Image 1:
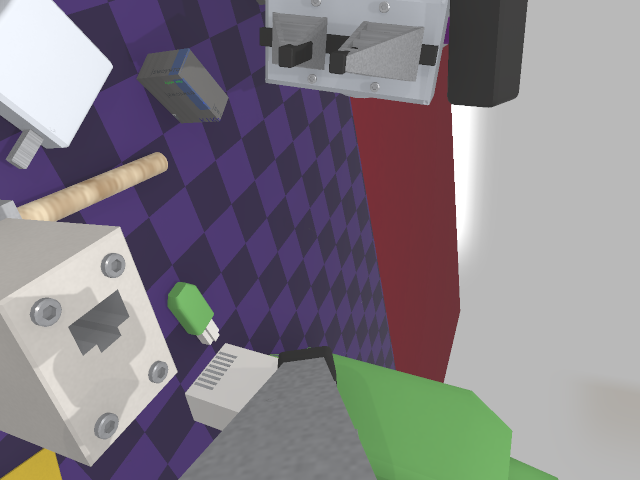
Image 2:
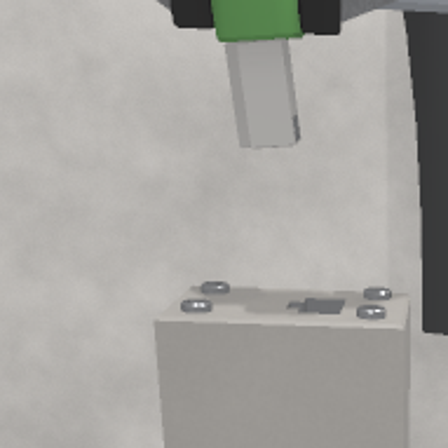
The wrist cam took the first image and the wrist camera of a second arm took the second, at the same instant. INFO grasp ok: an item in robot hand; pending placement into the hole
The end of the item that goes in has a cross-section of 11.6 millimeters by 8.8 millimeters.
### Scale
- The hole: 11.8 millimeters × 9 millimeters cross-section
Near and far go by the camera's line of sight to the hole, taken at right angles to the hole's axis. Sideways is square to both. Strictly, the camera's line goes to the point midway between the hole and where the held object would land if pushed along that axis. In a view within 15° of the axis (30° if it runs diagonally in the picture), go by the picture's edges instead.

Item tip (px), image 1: (209, 380)
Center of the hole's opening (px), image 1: (100, 321)
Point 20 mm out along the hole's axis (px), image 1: (182, 338)
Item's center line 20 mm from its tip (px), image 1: (315, 414)
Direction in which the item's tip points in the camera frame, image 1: [-0.92, -0.16, 0.37]
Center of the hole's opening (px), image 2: (322, 306)
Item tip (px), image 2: (277, 144)
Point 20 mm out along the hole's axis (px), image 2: (319, 179)
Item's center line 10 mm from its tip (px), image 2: (267, 75)
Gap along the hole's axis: 2.5 cm
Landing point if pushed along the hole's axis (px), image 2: (283, 302)
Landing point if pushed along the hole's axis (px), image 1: (106, 354)
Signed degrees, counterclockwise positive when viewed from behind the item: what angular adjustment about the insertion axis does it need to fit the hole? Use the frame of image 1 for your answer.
-2
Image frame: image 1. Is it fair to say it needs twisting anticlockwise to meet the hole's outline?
No
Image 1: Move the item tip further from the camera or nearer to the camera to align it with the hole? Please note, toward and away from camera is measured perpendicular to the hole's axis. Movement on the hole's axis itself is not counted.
Nearer
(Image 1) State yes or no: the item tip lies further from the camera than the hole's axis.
Yes
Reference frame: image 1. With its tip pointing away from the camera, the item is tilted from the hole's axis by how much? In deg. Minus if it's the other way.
-5
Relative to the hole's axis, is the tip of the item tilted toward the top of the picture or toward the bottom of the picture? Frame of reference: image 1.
Up
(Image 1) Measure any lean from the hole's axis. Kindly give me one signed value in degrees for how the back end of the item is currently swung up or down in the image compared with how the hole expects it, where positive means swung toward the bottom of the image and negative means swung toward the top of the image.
+4°
